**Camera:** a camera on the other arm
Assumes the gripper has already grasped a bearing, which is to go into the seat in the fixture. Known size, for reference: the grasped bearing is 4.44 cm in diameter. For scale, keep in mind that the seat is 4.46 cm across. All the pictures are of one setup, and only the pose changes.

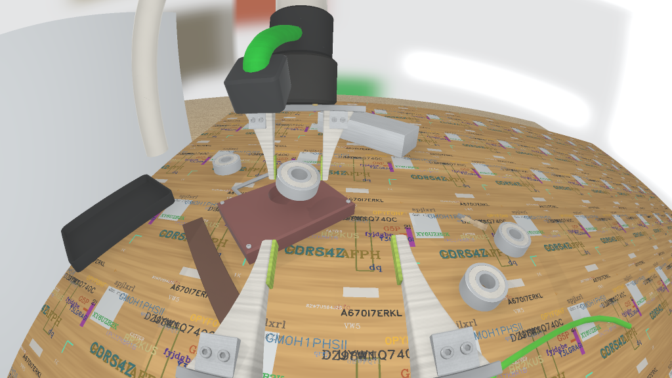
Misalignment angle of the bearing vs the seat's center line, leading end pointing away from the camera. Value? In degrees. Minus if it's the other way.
13.0
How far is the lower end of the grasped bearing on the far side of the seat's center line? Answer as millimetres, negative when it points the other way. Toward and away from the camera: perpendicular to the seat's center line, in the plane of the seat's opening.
-18.7
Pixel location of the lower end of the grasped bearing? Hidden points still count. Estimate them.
(296, 184)
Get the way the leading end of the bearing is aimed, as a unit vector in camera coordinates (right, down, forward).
[-0.27, 0.69, 0.66]
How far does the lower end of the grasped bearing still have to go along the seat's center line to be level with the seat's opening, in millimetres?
21.4 mm

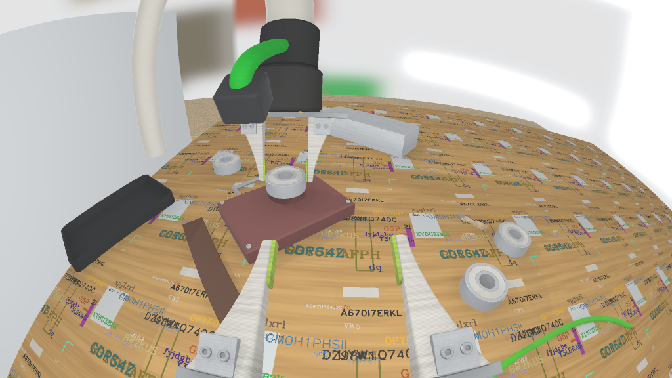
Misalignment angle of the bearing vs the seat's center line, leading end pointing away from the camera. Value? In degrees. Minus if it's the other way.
0.0
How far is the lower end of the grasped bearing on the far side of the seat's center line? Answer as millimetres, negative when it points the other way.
-3.8
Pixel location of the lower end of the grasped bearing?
(286, 187)
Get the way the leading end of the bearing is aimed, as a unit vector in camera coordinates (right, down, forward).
[-0.03, 0.84, 0.55]
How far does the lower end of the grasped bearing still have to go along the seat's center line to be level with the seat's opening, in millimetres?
10.2 mm

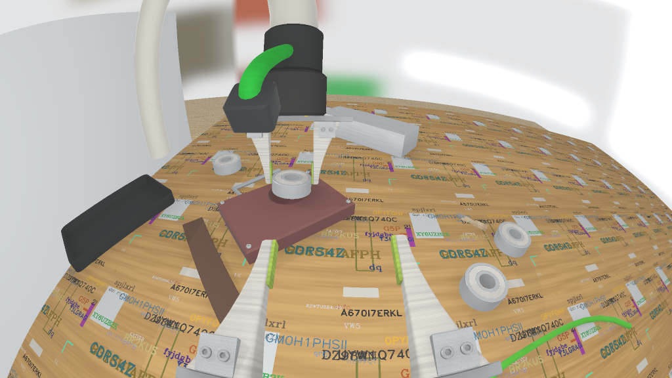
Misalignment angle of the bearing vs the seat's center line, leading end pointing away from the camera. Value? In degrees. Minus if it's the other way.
-5.8
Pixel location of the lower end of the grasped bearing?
(291, 189)
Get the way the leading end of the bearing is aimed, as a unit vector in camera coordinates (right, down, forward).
[-0.10, 0.89, 0.44]
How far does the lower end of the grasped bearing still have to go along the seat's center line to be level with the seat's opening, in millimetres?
4.7 mm

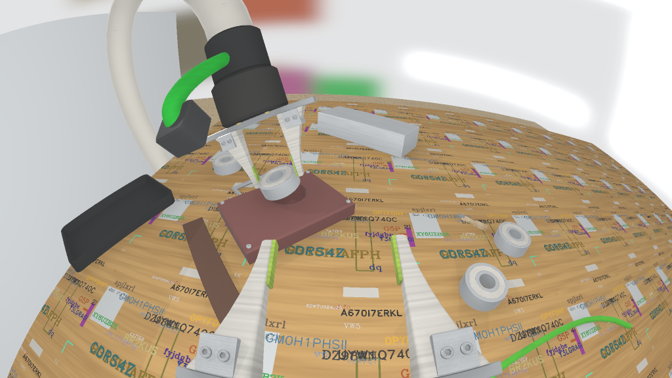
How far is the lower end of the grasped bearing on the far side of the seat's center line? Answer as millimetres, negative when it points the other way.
-2.4
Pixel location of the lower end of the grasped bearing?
(281, 187)
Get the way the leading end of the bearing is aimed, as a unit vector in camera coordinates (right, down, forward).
[0.30, 0.76, 0.58]
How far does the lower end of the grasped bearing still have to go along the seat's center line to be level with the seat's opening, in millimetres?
10.0 mm

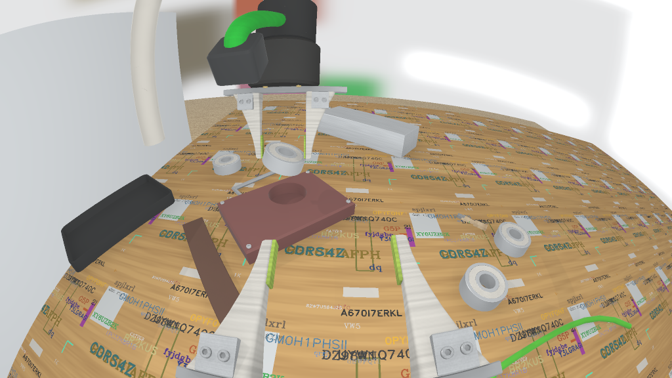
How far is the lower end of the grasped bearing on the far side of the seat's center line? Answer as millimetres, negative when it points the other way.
1.7
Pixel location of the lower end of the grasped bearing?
(282, 164)
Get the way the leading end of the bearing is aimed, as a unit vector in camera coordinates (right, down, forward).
[-0.37, 0.78, 0.50]
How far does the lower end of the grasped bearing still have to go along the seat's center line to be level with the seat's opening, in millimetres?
36.5 mm

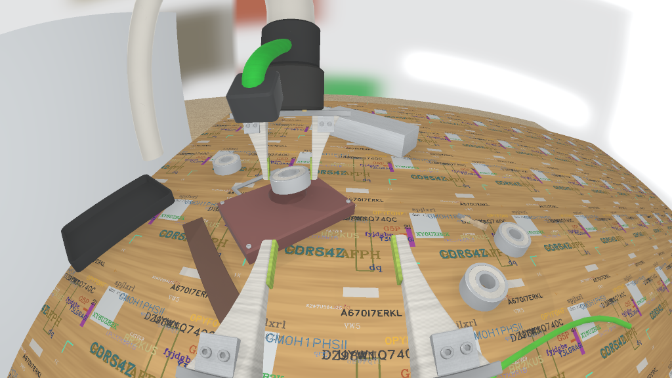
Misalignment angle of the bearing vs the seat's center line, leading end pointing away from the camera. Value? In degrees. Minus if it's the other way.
-9.5
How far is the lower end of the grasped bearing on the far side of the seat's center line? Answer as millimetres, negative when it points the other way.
-1.4
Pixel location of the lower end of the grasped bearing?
(291, 185)
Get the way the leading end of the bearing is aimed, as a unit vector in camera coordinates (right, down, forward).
[0.14, 0.89, 0.43]
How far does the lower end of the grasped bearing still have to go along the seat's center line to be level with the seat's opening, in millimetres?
10.3 mm
